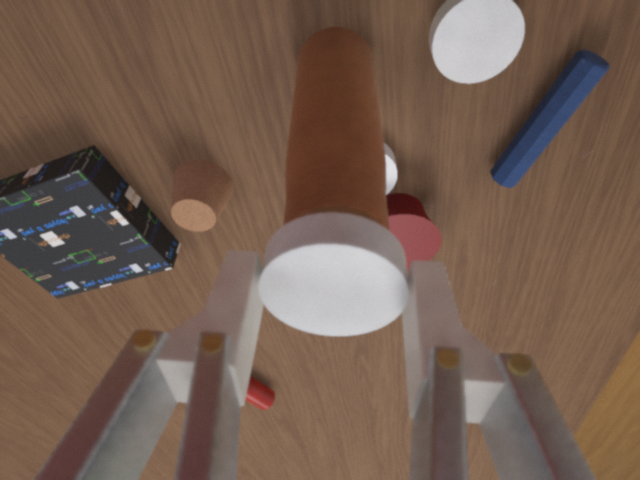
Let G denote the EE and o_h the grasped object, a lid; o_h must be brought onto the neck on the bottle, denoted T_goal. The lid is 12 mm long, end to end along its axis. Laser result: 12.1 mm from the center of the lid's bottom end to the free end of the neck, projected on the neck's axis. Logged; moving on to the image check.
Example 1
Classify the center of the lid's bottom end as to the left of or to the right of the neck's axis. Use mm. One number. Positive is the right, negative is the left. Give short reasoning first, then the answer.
Leading end at (334, 263), neck at (335, 245)
Gap along the axis ≈ 12.1 mm
Pushed straight on, it lands at (334, 233)
Its miss has a component of 1.2 px to the left
Scale that way ≈ 3.22 px/mm
Offset = 1.2 / 3.22 = 0.4 mm
Final answer: -0.4
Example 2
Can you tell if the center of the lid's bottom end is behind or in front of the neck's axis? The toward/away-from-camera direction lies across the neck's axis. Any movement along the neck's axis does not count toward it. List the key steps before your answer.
Leading end at (334, 263), neck at (335, 245)
Gap along the axis ≈ 12.1 mm
Pushed straight on, it lands at (334, 233)
Its miss has a component of 11.7 px toward the viewer
Scale that way ≈ 2.24 px/mm
Offset = 11.7 / 2.24 = 5.2 mm
Final answer: In front
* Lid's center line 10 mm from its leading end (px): (333, 291)
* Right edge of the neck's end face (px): (388, 245)
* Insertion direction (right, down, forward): [0.02, -0.72, 0.69]
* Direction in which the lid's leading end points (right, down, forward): [0.07, -0.72, 0.69]
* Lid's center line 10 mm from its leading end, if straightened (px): (334, 291)
